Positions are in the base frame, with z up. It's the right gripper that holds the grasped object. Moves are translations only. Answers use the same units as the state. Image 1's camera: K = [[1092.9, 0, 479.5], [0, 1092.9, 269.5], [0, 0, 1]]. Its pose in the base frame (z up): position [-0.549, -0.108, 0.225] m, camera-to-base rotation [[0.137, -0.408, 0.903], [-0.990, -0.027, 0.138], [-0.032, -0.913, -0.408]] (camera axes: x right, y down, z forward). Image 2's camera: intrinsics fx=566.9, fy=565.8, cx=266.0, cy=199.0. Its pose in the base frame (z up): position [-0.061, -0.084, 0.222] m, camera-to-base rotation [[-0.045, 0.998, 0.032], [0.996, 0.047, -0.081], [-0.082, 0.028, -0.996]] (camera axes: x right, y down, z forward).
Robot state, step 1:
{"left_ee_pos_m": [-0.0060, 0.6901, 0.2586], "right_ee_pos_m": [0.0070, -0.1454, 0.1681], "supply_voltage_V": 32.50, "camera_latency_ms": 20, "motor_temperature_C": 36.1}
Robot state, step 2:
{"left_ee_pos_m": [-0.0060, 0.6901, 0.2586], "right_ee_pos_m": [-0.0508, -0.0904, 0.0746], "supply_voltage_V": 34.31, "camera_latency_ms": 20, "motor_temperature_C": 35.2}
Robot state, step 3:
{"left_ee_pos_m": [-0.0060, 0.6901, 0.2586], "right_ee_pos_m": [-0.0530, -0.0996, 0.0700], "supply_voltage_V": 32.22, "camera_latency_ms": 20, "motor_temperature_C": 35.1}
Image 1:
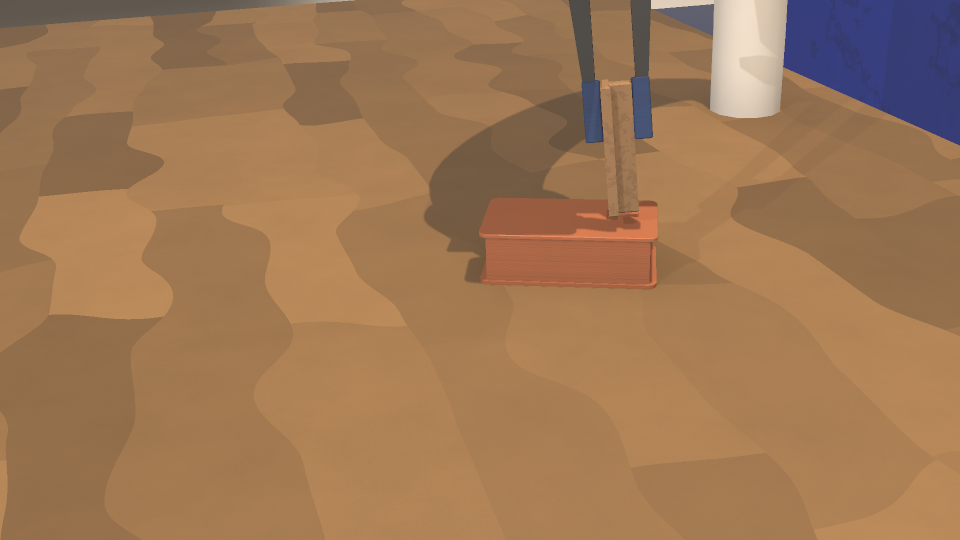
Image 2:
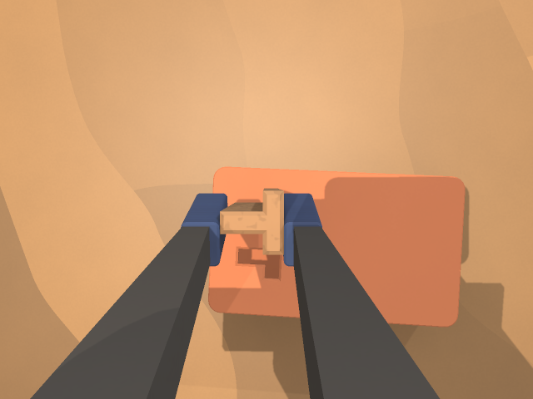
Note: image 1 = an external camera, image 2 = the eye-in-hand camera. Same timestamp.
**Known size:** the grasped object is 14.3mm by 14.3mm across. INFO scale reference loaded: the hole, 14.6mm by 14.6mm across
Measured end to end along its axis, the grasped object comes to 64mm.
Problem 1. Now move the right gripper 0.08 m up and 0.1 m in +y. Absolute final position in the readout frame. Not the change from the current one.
[-0.0530, 0.0004, 0.1500]
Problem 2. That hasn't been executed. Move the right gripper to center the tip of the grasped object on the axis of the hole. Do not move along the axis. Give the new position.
[-0.0360, -0.0989, 0.0700]
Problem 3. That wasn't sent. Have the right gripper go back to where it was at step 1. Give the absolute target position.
[0.0070, -0.1454, 0.1681]
